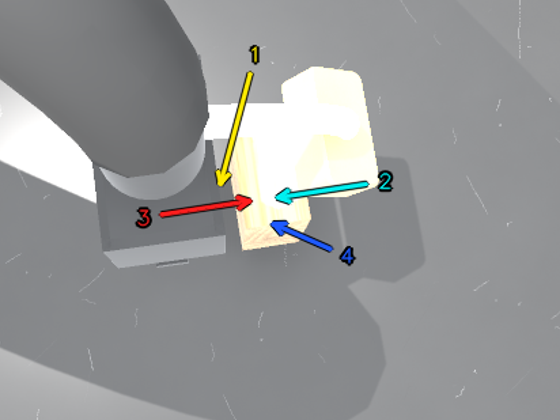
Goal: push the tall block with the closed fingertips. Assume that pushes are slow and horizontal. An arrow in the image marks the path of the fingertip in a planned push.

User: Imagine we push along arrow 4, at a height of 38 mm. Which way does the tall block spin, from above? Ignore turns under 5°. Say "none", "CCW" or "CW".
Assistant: CW
